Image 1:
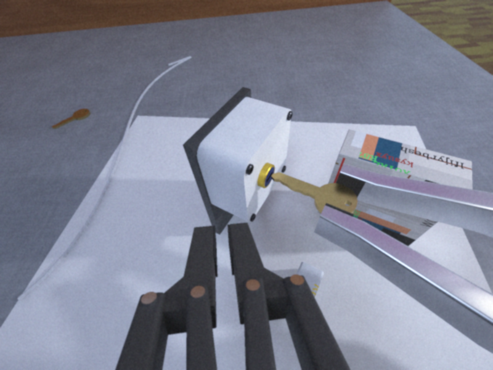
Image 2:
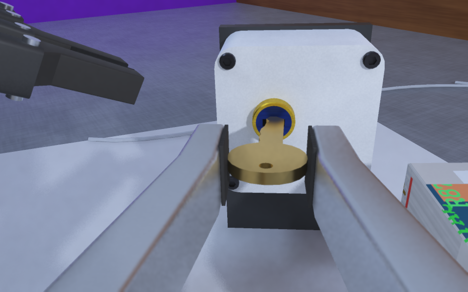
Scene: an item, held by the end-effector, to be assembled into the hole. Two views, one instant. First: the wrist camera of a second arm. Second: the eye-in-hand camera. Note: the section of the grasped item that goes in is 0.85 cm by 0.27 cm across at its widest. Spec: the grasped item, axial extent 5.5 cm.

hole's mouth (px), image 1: [269, 176]
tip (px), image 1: [272, 176]
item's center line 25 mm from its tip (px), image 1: [307, 189]
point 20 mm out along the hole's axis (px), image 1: [296, 188]
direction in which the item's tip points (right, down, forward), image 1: [-0.83, -0.35, 0.44]
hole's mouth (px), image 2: [273, 122]
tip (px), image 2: [273, 119]
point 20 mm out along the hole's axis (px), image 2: [274, 144]
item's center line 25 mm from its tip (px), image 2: [270, 141]
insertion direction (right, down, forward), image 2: [0.08, -0.44, 0.89]
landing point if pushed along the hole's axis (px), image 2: [273, 117]
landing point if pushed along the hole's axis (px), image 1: [269, 175]

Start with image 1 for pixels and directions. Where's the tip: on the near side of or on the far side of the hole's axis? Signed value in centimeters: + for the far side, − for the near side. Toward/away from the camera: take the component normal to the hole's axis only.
-0.18

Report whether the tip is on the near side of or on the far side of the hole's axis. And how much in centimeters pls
0.18 cm to the near side

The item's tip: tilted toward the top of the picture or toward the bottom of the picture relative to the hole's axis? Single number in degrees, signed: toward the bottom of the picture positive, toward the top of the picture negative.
1

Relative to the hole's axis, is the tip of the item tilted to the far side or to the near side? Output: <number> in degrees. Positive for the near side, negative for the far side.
-6

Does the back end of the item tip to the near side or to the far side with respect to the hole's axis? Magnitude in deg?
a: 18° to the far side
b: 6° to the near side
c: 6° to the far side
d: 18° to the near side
b
